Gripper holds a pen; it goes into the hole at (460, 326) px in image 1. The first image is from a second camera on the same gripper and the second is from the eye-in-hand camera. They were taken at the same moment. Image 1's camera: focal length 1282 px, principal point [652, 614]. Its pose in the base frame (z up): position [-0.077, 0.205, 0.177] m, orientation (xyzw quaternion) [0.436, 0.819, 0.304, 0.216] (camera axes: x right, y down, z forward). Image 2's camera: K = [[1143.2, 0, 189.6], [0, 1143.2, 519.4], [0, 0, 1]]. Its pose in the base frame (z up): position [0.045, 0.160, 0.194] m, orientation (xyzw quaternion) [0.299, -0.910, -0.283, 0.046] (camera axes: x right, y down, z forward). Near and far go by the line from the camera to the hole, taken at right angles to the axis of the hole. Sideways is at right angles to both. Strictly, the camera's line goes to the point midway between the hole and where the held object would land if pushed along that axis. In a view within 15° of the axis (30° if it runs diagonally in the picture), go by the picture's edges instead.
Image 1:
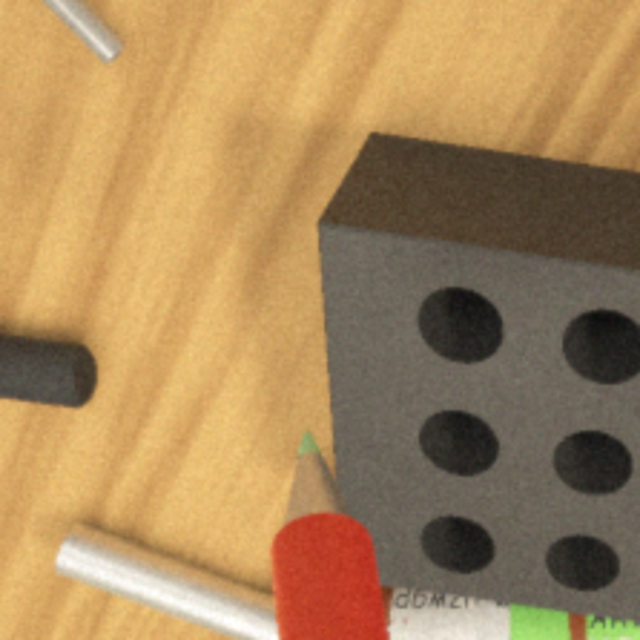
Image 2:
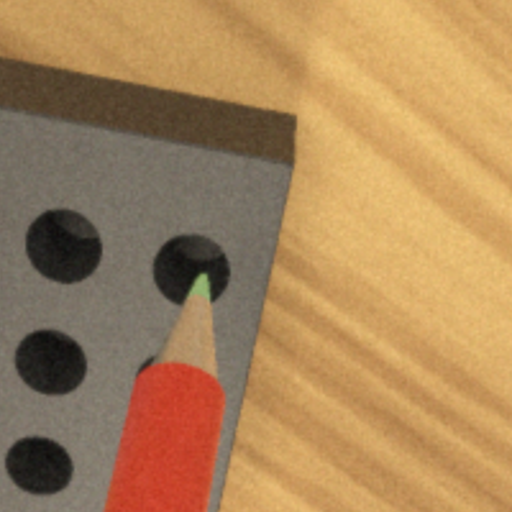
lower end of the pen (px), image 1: [307, 435]
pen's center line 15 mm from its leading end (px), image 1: [318, 519]
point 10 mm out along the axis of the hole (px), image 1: [445, 366]
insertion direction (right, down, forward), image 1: [0.09, -0.69, 0.72]
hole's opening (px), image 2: [191, 271]
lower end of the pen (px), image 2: [203, 277]
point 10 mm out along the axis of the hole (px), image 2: [185, 296]
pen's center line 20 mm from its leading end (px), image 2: [179, 395]
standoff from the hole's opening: 31 mm
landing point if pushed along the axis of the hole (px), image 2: [219, 199]
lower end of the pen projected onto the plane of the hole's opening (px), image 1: [373, 298]
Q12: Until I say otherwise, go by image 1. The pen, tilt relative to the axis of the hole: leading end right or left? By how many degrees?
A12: 19° left
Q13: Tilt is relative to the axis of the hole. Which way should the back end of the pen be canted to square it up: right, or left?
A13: It should be canted left.
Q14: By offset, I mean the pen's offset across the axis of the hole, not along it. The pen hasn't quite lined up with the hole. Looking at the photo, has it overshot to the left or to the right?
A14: It has overshot to the left.
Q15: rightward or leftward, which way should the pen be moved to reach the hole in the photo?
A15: rightward
